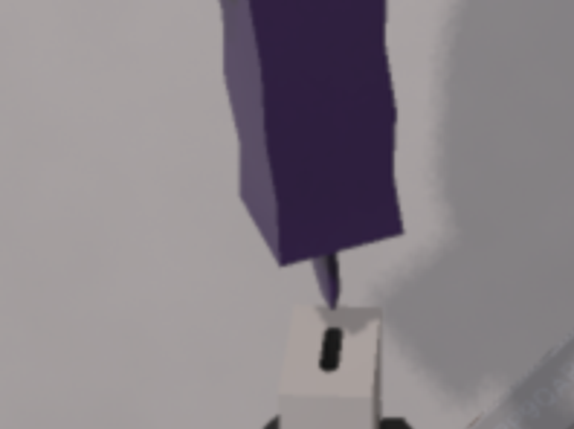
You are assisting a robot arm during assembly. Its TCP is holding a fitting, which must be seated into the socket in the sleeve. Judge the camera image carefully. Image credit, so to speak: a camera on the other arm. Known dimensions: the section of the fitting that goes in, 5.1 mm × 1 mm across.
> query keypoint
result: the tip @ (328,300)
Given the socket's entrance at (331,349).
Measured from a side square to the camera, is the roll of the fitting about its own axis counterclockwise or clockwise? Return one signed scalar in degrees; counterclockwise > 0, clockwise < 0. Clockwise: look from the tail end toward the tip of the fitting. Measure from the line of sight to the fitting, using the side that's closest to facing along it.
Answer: 15.8

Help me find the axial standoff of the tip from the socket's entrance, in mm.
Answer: 5.8 mm

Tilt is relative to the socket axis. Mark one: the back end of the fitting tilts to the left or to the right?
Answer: left

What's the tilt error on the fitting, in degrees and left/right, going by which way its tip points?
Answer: 3.0° right

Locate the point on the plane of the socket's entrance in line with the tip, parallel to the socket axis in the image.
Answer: (330,358)

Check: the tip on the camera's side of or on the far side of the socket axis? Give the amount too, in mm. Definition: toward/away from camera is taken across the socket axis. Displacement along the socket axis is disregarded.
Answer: Camera's side, 1.1 mm

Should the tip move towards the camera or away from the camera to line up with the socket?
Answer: Away

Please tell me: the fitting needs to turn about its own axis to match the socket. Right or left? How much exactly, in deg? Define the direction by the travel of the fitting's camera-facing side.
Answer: Left, 24.2°

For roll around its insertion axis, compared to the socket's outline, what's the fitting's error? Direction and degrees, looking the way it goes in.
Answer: Counterclockwise 24.2°

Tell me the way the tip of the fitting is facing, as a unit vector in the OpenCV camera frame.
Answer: [0.05, 0.85, 0.53]
